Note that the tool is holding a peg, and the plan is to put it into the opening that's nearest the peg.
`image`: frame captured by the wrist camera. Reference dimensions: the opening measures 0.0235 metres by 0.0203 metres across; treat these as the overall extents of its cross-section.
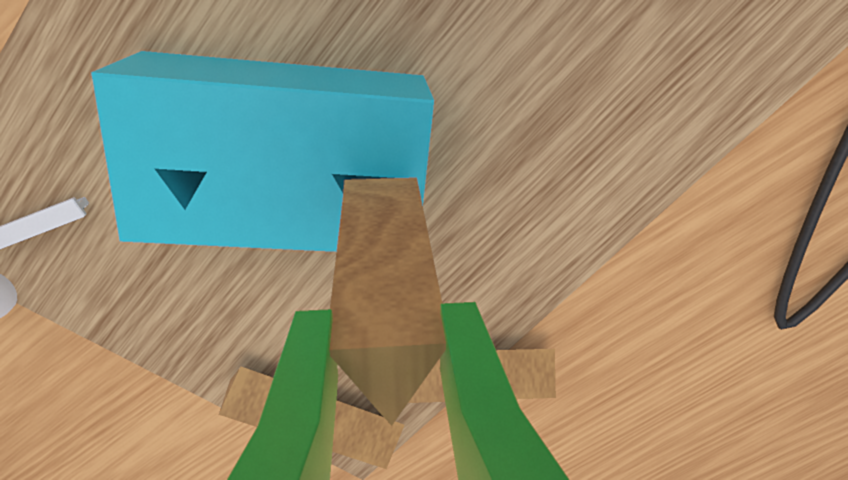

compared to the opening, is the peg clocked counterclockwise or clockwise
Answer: counterclockwise

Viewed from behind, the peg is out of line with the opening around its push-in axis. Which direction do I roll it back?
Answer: Clockwise

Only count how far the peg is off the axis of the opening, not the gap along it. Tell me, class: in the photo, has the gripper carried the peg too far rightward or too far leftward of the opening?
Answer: It has carried it too far rightward.

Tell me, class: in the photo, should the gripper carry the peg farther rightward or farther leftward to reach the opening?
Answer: It should carry it farther leftward.

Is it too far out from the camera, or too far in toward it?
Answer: Too far in toward the camera, 1.7 mm.
